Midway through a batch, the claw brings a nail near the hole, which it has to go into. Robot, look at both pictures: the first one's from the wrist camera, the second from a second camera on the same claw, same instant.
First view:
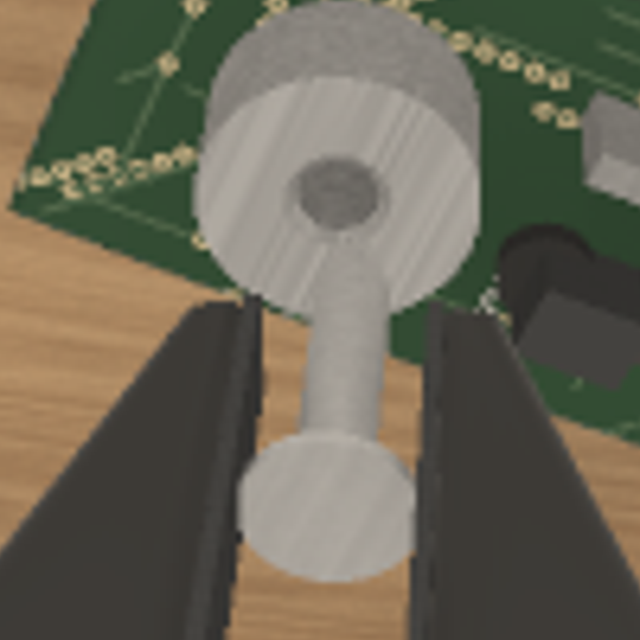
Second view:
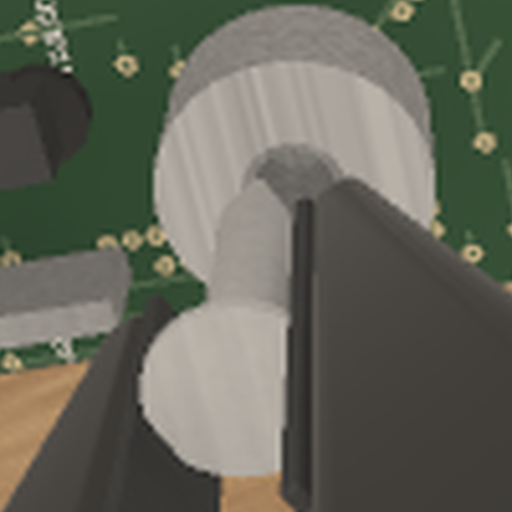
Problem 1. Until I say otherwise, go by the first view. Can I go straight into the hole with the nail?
No. Shift the nail 1.6 mm left and 1.9 mm to the near side. Then guide it straight in.
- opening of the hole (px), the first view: (337, 202)
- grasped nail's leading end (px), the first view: (360, 228)
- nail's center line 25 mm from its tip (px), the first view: (334, 465)
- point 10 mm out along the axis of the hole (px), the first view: (331, 285)
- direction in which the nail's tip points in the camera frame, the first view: [0.02, -0.45, 0.89]
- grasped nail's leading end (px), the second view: (259, 183)
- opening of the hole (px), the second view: (294, 191)
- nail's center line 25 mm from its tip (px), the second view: (242, 356)
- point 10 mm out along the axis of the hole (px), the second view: (289, 259)
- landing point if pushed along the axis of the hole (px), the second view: (259, 182)
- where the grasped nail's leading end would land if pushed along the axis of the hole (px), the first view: (360, 227)

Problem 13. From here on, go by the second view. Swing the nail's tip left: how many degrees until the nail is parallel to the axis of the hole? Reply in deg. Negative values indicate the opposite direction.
0
